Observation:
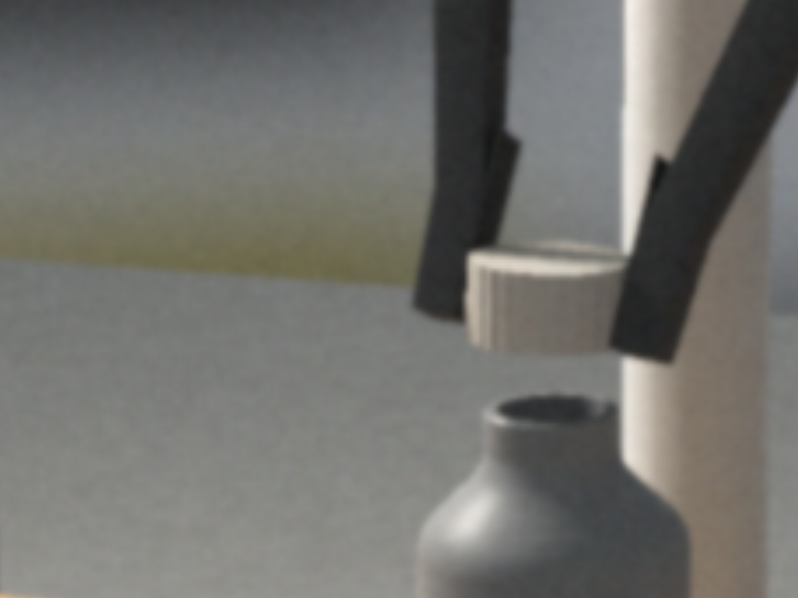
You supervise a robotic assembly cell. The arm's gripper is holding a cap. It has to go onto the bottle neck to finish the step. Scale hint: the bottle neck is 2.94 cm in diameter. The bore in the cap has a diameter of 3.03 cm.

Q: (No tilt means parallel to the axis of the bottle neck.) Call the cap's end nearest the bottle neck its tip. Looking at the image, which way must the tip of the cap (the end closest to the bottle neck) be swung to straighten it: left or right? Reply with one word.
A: right
